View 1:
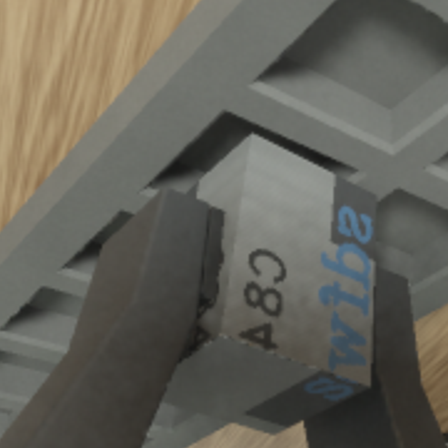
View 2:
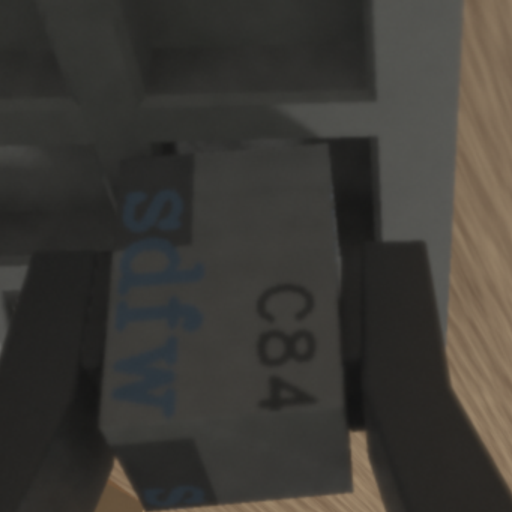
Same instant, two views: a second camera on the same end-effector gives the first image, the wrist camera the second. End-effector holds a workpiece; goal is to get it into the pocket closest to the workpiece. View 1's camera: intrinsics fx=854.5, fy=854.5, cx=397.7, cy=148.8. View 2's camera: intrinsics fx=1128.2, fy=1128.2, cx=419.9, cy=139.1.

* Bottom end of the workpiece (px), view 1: [274, 198]
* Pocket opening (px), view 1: [252, 183]
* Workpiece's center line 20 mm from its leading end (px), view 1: [261, 303]
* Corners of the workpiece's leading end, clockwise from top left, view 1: [173, 203], [251, 132], [376, 194], [293, 254]
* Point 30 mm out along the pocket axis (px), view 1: [239, 351]
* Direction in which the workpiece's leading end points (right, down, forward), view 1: [0.01, -0.78, 0.63]
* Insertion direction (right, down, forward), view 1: [-0.04, -0.80, 0.60]
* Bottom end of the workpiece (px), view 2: [237, 207]
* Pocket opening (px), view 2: [274, 203]
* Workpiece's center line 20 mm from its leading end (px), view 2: [237, 347]
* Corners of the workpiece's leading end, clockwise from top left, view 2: [120, 158], [327, 142], [338, 251], [157, 265]
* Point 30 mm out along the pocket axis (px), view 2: [264, 421]
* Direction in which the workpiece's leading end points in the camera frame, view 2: [-0.10, -0.79, 0.60]
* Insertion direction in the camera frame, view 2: [-0.04, -0.80, 0.60]
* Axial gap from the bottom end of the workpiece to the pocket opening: 0.9 mm
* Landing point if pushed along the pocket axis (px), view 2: [237, 202]
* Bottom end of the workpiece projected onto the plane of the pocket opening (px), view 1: [274, 194]
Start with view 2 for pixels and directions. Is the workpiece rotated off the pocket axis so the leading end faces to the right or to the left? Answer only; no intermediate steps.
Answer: Left
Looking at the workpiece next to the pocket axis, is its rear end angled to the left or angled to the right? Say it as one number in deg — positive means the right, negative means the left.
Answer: 3
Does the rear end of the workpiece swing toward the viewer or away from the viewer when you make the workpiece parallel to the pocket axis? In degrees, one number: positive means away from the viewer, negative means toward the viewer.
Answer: 1
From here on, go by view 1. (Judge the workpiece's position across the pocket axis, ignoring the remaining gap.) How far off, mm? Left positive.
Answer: -3.8 mm
